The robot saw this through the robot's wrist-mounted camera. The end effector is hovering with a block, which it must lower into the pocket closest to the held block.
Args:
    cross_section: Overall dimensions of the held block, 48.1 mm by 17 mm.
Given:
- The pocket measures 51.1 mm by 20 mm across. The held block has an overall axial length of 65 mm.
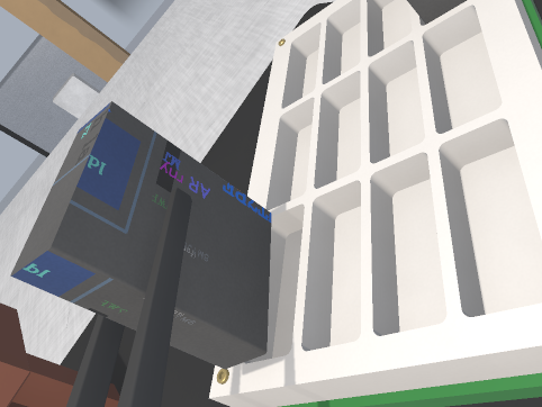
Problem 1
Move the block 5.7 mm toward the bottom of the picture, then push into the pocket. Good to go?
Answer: Not yet. That move goes the wrong way. Roll the block 7° clockwise, as seen from its back end. Move the block 5.7 mm toward the top of the picture. Then slide it straight in.
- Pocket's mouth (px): [275, 277]
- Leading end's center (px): [249, 284]
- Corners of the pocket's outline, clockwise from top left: [263, 219], [305, 202], [291, 354], [241, 364]
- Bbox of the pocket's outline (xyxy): [241, 202, 305, 364]
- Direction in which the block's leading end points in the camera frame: [0.67, 0.55, 0.50]
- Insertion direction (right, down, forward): [0.68, 0.55, 0.49]
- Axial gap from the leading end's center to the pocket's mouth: 7.4 mm
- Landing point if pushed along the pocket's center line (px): [266, 293]
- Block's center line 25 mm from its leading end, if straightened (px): [188, 249]
